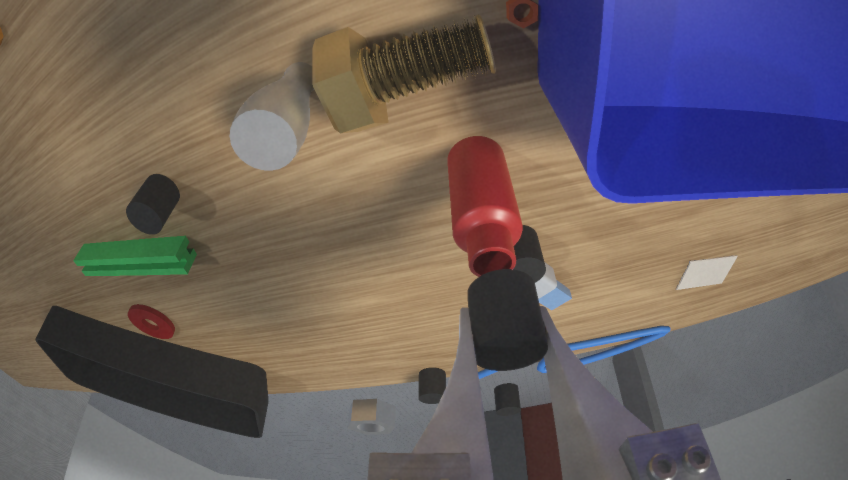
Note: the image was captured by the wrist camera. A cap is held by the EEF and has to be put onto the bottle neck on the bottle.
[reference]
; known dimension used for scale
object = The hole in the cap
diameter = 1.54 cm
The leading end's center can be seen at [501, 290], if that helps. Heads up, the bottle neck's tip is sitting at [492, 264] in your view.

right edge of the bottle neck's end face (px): [516, 260]
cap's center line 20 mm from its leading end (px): [509, 350]
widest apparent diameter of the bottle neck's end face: 48 px
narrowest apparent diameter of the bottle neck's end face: 31 px
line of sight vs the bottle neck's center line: 49 deg
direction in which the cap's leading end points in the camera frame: [0.00, -0.71, 0.70]
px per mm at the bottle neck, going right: 3.3
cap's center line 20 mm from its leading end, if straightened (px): [509, 350]
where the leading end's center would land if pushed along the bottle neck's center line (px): [497, 265]
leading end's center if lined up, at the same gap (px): [496, 289]

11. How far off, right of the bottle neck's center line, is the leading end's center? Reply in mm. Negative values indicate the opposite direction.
1.4

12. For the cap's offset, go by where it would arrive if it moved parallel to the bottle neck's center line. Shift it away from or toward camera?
Toward

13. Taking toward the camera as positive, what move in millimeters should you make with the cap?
0.9 mm
